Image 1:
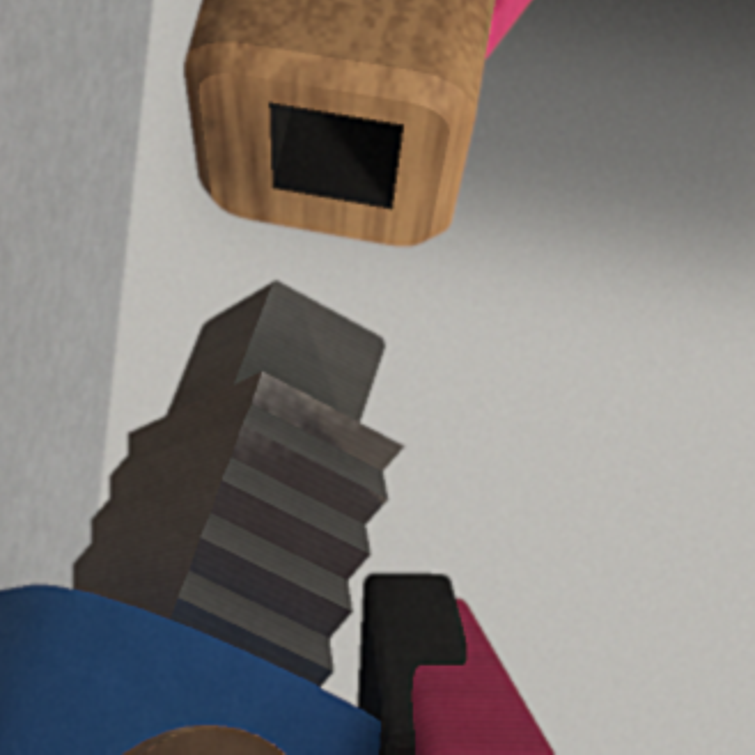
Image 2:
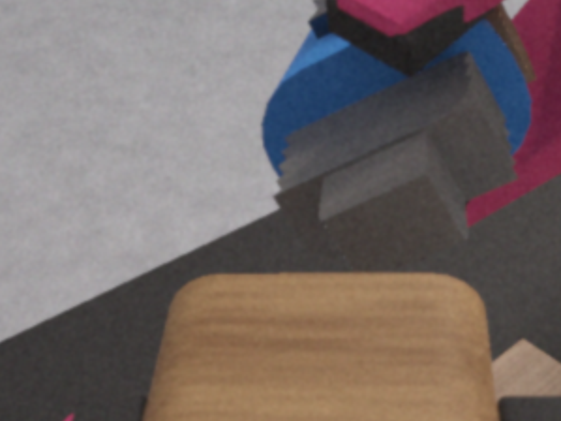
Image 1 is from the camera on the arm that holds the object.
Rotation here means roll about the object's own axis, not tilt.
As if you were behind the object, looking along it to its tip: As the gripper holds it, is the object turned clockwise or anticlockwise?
Clockwise
